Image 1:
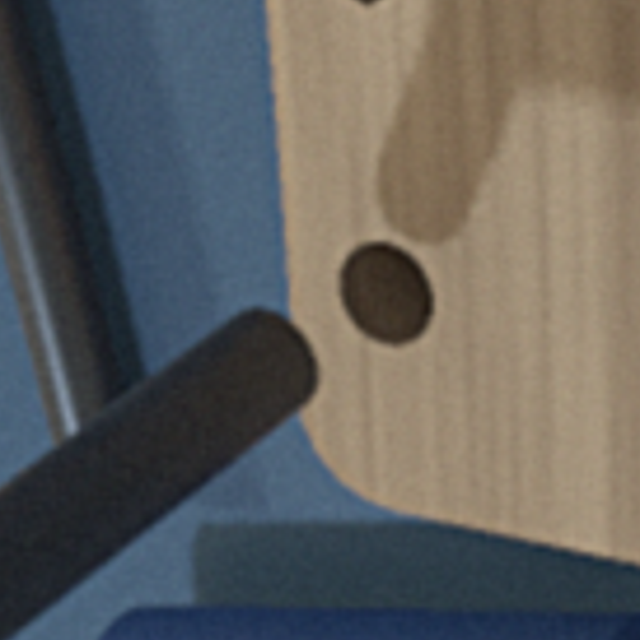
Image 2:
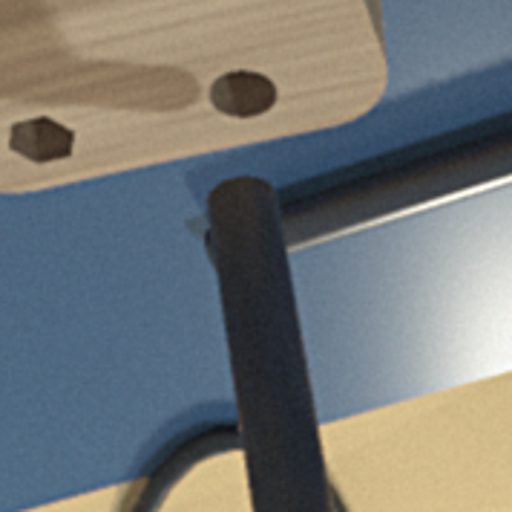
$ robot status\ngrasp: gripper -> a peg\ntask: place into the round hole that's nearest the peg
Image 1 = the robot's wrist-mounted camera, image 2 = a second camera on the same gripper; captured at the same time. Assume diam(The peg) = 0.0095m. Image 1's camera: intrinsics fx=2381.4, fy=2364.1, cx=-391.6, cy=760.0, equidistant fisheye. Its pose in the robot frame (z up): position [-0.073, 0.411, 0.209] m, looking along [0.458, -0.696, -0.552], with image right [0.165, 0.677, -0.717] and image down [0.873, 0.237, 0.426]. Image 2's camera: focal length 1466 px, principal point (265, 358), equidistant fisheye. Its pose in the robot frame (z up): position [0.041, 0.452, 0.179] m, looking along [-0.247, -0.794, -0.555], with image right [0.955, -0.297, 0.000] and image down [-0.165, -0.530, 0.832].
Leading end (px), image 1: (271, 359)
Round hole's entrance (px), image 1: (385, 294)
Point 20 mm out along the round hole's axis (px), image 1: (267, 363)
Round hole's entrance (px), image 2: (243, 94)
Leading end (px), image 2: (241, 199)
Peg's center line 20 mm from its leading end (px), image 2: (261, 321)
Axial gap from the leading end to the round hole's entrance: 19.3 mm
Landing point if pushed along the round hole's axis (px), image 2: (242, 94)
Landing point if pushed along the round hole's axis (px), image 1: (385, 293)
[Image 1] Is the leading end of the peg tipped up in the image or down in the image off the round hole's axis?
Up
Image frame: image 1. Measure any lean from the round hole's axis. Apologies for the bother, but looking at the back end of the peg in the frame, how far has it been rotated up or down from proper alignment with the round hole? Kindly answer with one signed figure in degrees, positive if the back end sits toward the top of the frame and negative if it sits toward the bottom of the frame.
-5°
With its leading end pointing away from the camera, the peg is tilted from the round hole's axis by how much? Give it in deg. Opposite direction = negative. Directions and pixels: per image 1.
-6
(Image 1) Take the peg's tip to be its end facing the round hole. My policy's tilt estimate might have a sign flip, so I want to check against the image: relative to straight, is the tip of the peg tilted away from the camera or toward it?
The tip is tilted toward the camera.
